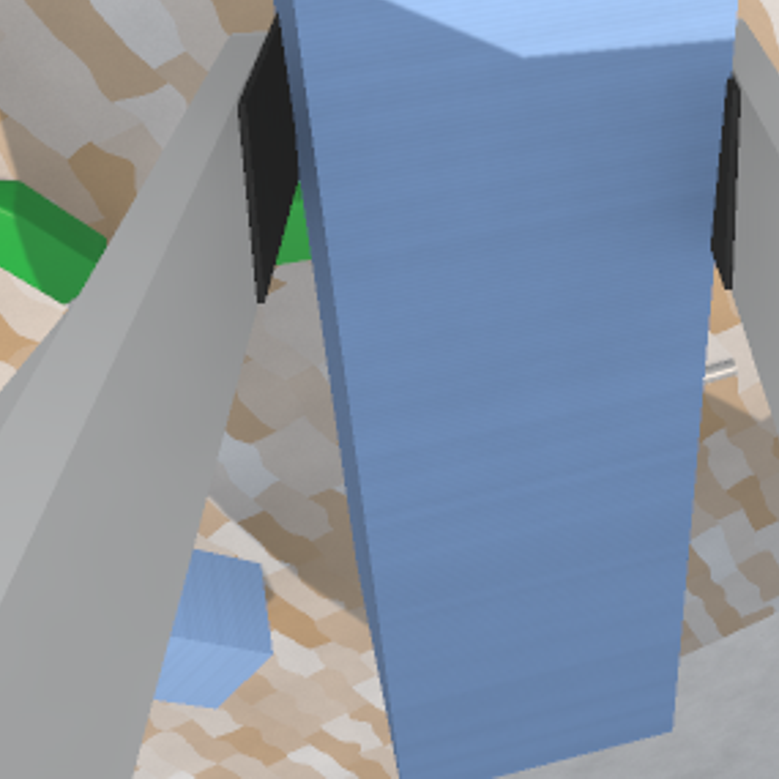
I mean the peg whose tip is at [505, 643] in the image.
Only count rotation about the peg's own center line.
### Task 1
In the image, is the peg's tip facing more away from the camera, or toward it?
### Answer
Away
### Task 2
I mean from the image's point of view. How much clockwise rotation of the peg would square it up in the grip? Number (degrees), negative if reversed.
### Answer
+13
